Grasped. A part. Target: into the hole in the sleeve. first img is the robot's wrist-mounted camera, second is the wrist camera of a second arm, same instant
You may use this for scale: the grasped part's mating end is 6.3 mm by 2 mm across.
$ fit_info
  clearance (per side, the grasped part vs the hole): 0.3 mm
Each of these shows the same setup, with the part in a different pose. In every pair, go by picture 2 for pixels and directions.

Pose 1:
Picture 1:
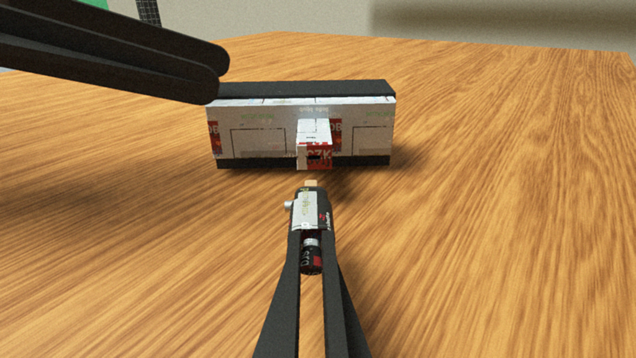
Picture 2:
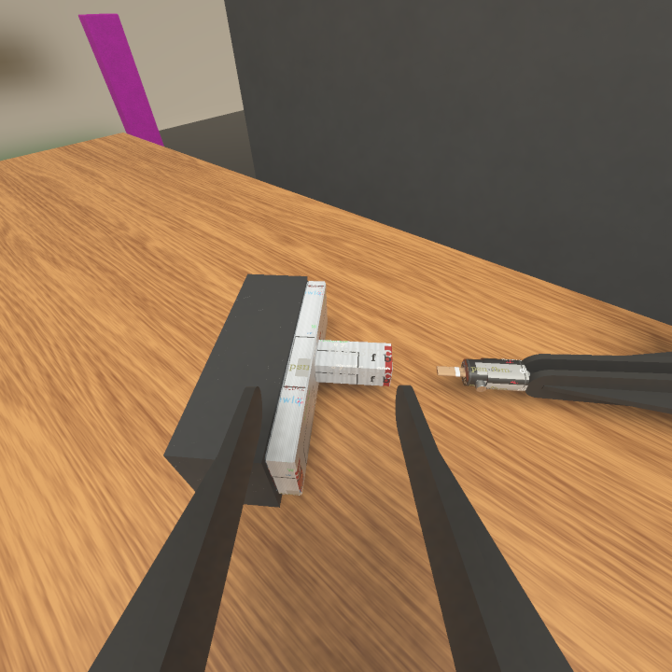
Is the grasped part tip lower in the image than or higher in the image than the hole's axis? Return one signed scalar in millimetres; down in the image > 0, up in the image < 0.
1.9
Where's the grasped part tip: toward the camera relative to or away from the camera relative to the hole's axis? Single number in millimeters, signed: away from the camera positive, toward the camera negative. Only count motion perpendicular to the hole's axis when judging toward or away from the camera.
-0.6
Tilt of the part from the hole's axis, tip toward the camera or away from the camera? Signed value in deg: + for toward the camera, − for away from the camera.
-0.2
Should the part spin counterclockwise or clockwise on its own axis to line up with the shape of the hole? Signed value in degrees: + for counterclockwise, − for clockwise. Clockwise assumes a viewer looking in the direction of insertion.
1.0
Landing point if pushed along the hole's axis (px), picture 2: (390, 368)

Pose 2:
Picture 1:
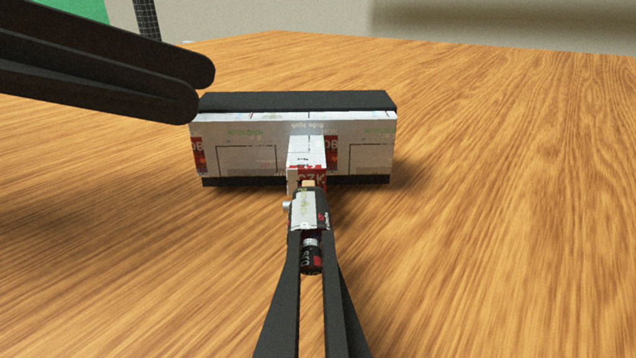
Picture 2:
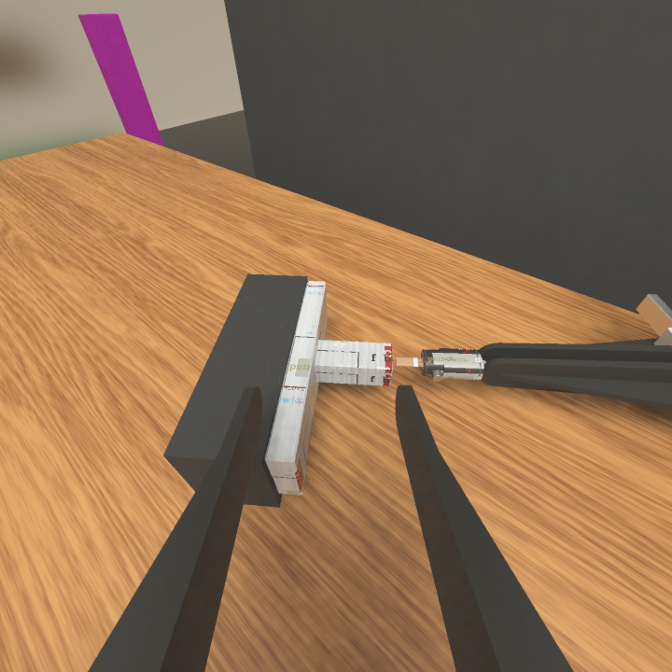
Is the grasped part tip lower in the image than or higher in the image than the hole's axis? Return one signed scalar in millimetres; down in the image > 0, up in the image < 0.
-1.9
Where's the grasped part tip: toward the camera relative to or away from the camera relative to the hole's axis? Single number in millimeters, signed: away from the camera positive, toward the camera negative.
-0.5
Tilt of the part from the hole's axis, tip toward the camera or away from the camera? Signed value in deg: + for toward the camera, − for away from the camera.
0.2
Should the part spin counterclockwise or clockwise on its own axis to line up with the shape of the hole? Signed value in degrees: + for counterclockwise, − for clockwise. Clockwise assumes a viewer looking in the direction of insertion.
0.6
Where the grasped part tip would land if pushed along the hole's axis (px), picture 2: (391, 361)

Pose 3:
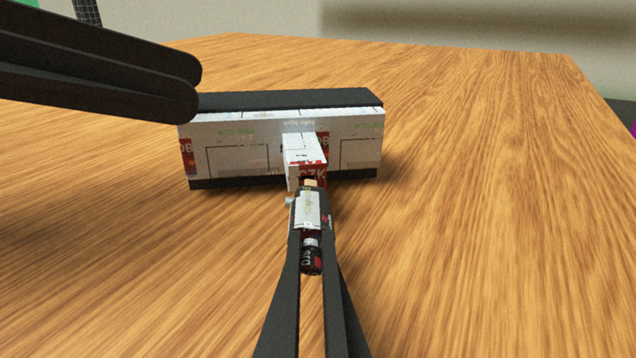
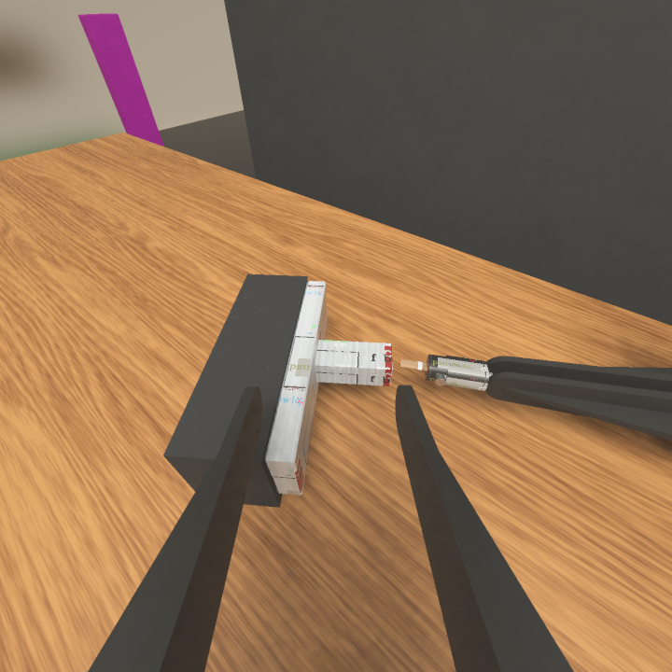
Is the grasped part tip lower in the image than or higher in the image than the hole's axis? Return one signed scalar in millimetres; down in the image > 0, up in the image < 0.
-1.4
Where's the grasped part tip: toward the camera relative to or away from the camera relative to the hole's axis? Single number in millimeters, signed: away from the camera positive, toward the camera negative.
0.1
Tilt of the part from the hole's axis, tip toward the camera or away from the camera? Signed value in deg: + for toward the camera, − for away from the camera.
-4.6
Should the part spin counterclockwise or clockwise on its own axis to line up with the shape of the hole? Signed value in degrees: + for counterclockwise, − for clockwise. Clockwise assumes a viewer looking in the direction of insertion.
10.0
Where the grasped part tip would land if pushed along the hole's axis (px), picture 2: (390, 362)

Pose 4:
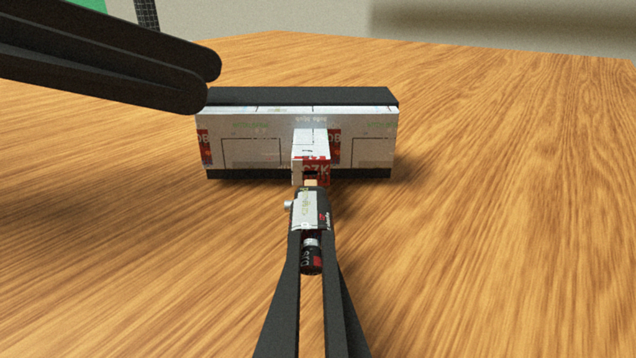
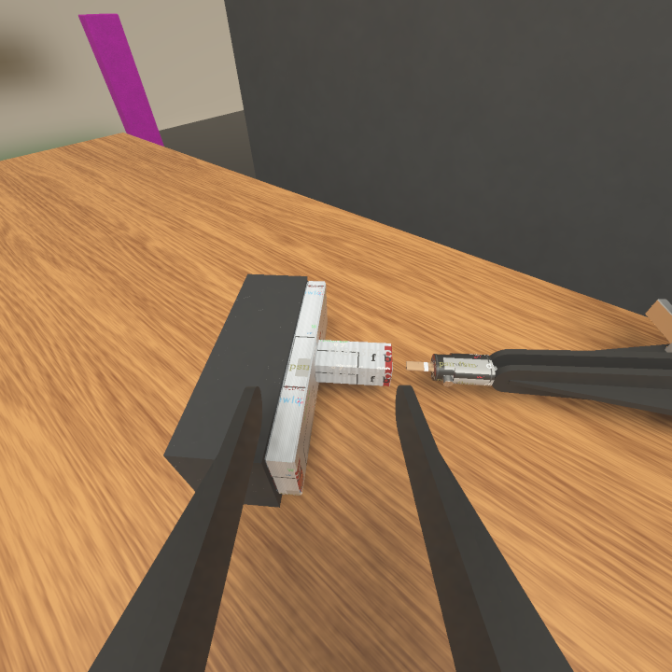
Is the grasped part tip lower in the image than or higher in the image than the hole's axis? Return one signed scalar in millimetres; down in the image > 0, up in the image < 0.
0.0
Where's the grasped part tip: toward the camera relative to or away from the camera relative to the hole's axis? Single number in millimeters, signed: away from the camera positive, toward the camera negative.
0.0
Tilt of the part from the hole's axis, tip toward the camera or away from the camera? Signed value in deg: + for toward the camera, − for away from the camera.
0.0
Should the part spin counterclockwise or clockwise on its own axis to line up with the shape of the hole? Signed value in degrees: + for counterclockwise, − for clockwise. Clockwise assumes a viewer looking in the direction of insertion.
0.0
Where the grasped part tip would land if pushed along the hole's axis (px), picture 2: (390, 364)

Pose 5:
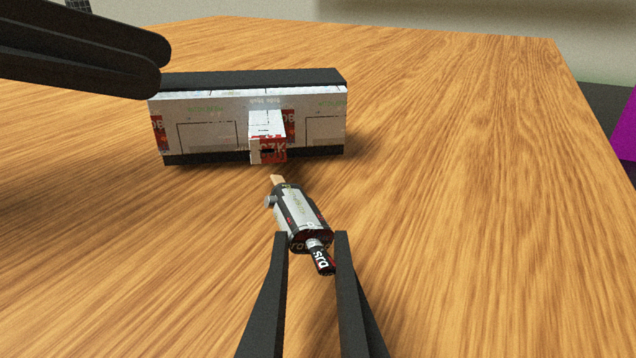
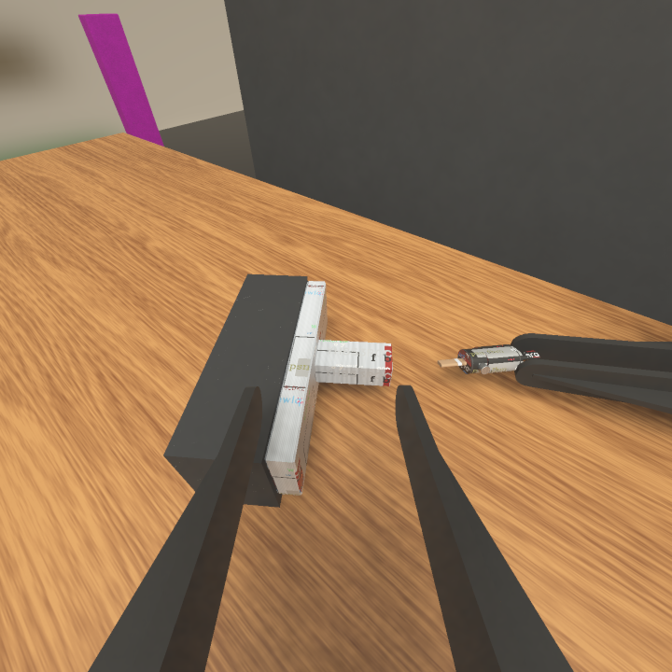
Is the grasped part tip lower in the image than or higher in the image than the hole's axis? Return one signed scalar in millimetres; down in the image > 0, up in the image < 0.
-2.1
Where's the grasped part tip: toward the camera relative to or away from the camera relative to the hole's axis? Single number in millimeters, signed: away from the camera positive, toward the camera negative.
1.8
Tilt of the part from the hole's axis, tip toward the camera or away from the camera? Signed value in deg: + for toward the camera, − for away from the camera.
11.6
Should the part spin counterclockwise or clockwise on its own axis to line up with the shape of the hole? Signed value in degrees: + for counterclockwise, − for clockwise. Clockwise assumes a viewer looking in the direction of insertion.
20.4
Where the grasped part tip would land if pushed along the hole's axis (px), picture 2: (390, 361)

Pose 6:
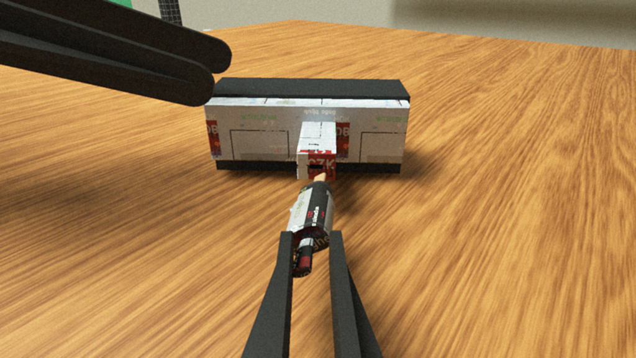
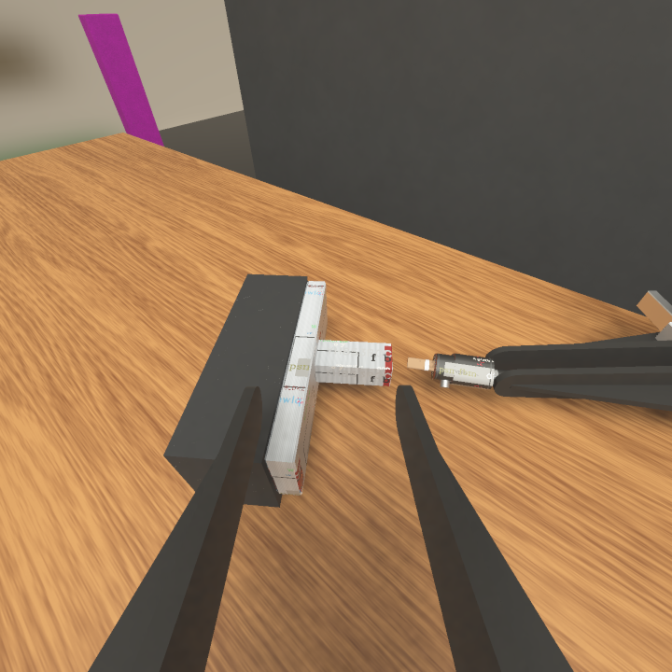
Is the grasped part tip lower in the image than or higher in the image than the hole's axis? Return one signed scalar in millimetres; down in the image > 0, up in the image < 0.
-1.9
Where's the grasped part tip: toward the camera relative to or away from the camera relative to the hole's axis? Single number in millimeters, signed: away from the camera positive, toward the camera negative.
1.5
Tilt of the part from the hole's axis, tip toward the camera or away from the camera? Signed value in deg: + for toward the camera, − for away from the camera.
-1.3
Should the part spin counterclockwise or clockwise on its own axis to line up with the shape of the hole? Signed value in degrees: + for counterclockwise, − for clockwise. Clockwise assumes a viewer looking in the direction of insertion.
-31.9
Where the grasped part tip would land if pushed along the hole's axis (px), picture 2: (390, 361)
